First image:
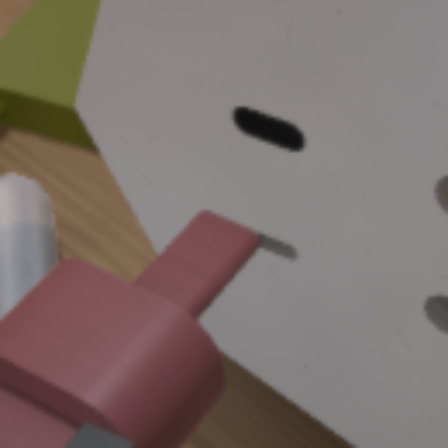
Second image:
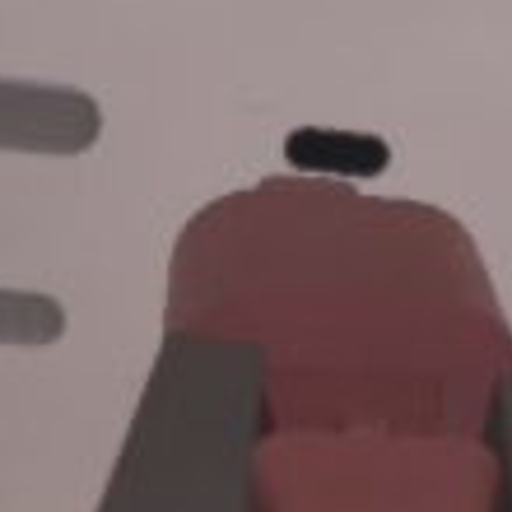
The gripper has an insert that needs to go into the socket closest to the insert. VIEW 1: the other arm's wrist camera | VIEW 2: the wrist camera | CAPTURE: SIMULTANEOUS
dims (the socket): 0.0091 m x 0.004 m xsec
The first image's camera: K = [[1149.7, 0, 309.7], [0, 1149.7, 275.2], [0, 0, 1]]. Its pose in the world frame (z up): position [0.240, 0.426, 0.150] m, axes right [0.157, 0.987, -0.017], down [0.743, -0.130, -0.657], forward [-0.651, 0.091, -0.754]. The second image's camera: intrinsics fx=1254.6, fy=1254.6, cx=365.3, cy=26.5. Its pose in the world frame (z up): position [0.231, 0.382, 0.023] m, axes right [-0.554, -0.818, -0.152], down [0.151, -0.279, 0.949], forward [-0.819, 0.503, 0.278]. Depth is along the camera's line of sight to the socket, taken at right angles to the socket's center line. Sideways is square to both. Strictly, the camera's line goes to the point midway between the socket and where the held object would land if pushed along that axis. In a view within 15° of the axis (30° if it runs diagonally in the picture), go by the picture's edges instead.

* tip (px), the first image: [230, 228]
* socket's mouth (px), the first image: [268, 129]
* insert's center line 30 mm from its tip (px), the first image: [44, 434]
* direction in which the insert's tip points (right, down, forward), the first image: [0.52, -0.65, 0.55]
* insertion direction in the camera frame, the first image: [0.48, -0.67, 0.57]
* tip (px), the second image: [307, 192]
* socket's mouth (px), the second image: [336, 152]
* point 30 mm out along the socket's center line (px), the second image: [357, 332]
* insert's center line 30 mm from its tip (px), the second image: [345, 429]
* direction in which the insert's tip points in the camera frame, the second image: [-0.11, -0.30, 0.95]
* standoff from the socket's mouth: 13.5 mm
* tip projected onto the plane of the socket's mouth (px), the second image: [304, 127]
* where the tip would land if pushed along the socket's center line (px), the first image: [293, 151]
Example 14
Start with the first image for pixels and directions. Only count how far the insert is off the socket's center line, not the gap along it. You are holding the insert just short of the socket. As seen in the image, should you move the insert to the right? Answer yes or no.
No
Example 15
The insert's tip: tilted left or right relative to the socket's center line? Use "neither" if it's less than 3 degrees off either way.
neither
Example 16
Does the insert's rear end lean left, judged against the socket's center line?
yes
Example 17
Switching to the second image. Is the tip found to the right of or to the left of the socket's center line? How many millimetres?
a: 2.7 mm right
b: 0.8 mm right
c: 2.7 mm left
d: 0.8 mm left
c
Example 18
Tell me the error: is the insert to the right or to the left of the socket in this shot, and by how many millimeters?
To the left, 2.7 millimeters
